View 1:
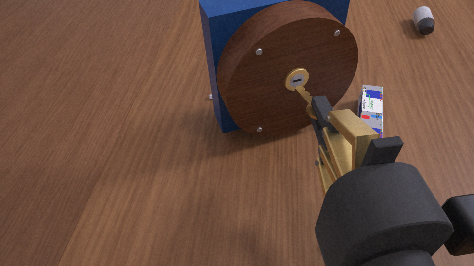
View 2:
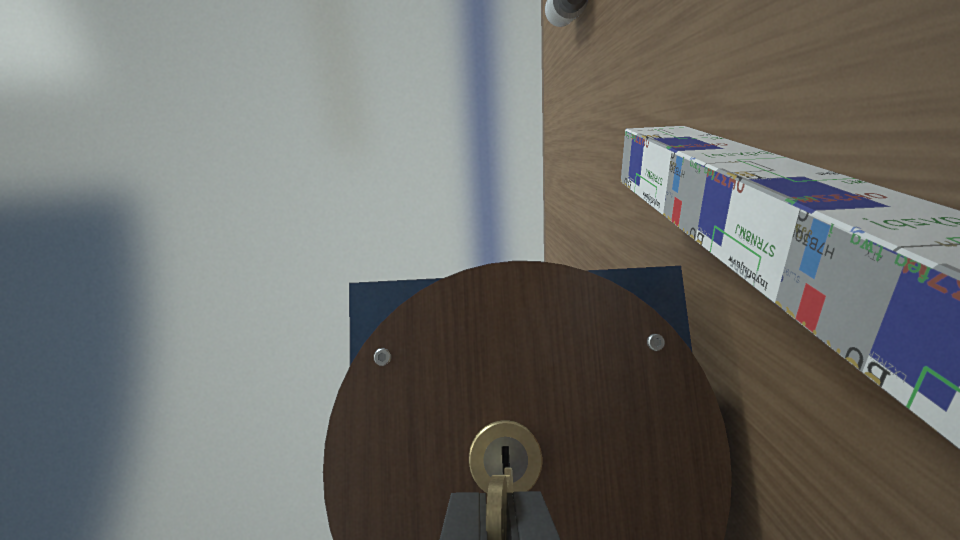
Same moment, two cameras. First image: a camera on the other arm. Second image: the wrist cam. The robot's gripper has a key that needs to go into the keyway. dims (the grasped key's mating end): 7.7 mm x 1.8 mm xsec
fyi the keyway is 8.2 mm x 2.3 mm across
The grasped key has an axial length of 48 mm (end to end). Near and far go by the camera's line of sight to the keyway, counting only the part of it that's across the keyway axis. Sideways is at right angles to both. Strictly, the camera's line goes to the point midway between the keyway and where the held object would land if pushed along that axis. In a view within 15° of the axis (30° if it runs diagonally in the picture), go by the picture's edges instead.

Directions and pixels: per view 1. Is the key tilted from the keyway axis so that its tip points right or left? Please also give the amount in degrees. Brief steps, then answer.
Tip at (297, 86)
20 mm back along its center line: (308, 98)
If it were straight, that would be at (308, 100)
The difference has a component of 1.6 px right
At about 1.25 px/mm, that's 1.6 / 1.25 = 1.3 mm
Its back end leans asin(1.3 / 20) = 4° that way, so its tip points left
So: left, 4 deg

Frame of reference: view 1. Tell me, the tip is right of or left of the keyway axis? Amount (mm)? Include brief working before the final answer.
Tip at (297, 86), keyway at (297, 80)
Gap along the axis ≈ 7.1 mm
Pushed straight in, it lands at (294, 81)
Its miss has a component of 3.1 px left
Scale that way ≈ 1.17 px/mm
Offset = 3.1 / 1.17 = 2.6 mm
So: left, 2.6 mm

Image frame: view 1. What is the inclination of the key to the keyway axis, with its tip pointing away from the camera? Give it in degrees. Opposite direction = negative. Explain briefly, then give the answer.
If it were straight, the key would be seen about 47° from end-on
It's seen about 41° from end-on
Its back end leans 47 - 41 = 6° towards the camera, so its tip points away from the camera
So: +6
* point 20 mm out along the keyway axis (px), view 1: (307, 94)
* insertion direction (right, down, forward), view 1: [-0.32, -0.69, 0.65]
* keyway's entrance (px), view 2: (505, 460)
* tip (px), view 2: (509, 476)
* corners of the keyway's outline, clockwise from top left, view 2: (501, 446), (508, 445), (510, 474), (502, 474)
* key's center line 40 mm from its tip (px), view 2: (497, 531)
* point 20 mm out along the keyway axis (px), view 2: (510, 478)
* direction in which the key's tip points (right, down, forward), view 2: [0.12, 0.16, 0.98]
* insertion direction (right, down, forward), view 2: [0.00, 0.17, 0.99]
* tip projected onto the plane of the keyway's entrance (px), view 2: (508, 469)

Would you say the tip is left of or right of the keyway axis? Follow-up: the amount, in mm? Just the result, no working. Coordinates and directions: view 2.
right, 0.7 mm

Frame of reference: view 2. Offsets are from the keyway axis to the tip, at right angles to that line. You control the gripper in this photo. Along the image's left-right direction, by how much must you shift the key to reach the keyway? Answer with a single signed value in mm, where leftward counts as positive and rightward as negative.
+0.7 mm
